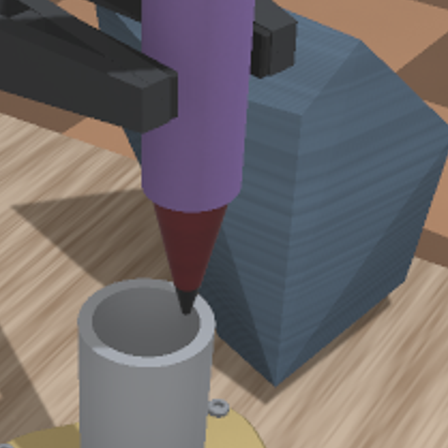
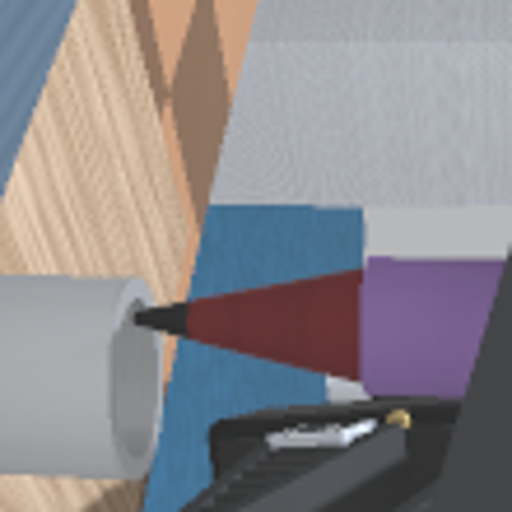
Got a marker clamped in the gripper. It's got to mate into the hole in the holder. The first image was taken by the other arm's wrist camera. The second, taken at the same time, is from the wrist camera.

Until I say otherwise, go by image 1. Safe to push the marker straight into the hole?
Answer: No. Shift the marker 6 mm left and 2 mm to the near side. Then slide it straight in.
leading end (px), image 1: (186, 312)
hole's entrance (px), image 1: (145, 320)
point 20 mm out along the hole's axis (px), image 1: (149, 220)
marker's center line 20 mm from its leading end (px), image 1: (190, 212)
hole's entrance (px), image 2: (137, 378)
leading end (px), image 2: (135, 317)
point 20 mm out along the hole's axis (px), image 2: (318, 382)
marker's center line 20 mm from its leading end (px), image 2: (317, 324)
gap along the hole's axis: 0 mm
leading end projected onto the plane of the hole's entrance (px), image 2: (133, 317)
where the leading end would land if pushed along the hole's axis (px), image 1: (186, 313)
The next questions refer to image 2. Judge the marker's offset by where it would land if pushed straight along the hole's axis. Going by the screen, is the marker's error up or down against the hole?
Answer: The error is up on the screen.
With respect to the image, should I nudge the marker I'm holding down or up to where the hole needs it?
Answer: down
